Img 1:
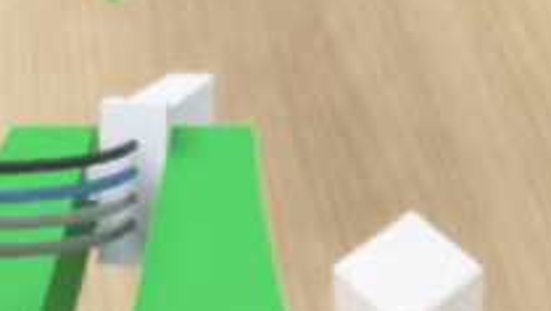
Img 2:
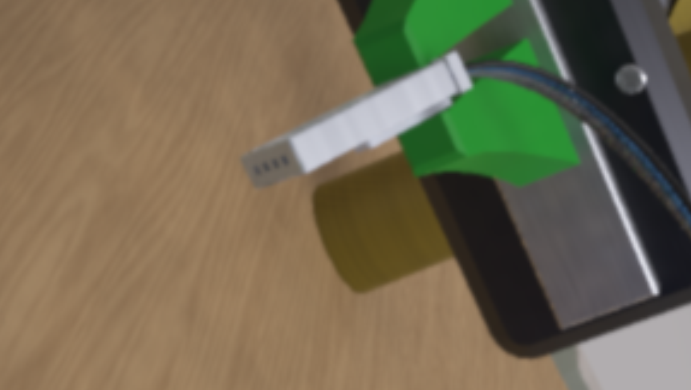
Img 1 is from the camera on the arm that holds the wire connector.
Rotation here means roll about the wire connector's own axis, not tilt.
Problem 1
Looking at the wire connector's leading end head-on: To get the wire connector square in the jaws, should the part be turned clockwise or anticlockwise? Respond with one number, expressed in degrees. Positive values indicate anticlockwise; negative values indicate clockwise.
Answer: -2
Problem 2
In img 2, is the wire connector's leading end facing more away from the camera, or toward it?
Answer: toward
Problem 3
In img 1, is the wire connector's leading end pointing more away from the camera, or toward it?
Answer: away
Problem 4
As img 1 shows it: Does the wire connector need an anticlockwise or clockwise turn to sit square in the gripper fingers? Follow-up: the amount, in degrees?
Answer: anticlockwise, 2 degrees
